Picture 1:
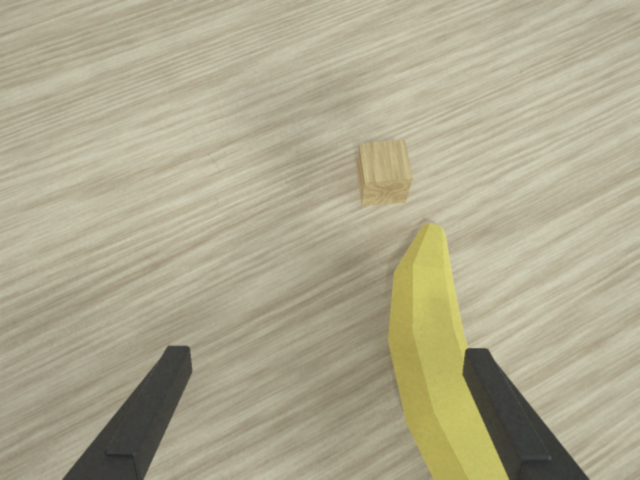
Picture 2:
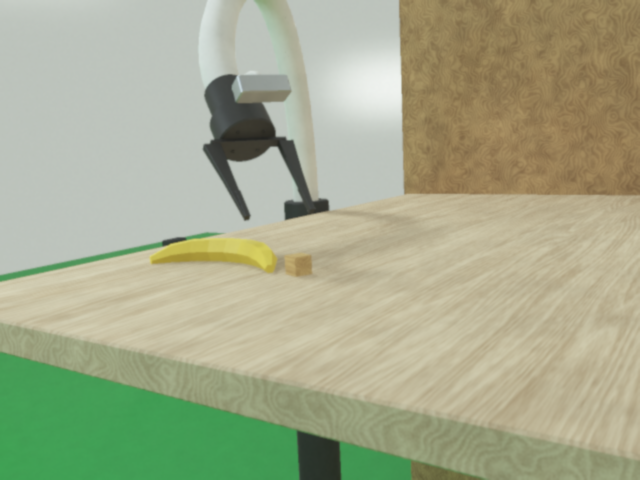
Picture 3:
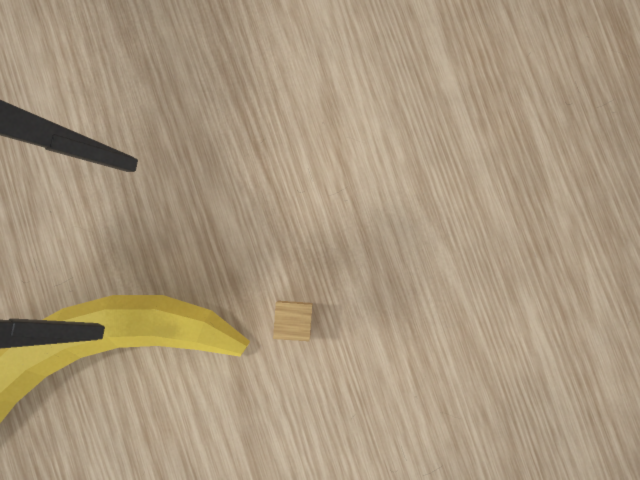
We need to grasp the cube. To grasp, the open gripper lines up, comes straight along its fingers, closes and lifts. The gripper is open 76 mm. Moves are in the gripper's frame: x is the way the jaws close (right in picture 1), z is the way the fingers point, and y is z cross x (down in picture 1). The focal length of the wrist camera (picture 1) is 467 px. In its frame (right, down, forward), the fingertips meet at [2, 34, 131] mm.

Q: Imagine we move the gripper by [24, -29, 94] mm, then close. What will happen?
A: It's held firmly, and lifts cleanly.
